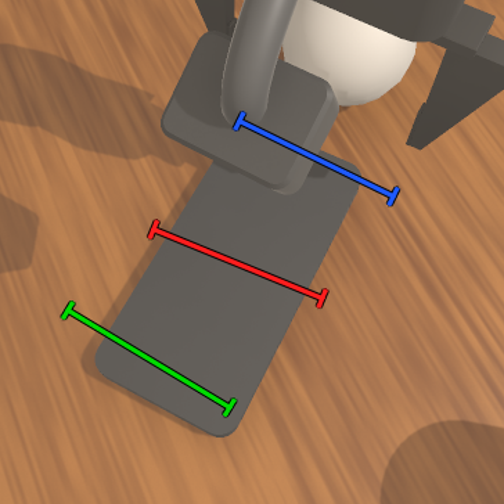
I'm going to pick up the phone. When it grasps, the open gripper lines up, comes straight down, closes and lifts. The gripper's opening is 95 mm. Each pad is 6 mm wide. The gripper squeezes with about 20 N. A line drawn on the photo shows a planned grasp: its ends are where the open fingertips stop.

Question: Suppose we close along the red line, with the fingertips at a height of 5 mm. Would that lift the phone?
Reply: Yes.
